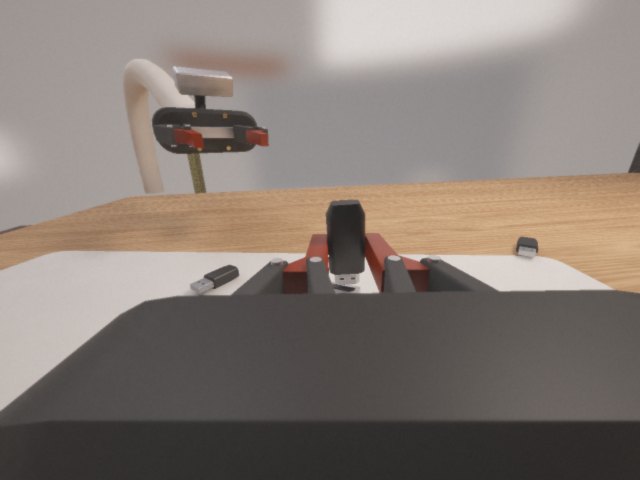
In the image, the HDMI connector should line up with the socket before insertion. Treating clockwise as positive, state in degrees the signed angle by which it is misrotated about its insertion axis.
-22°

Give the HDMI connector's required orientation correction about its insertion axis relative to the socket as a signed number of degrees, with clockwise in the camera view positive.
22°

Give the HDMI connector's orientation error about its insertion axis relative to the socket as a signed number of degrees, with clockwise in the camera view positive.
-22°

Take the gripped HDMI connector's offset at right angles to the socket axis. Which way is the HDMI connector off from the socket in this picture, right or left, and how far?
Right, 2.9 mm

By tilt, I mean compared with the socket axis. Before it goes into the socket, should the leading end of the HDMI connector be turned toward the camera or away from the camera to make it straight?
toward

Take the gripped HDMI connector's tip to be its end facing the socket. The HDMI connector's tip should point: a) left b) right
a

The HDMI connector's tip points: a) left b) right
b

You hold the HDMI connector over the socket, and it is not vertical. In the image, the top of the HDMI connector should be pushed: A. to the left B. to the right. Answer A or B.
B
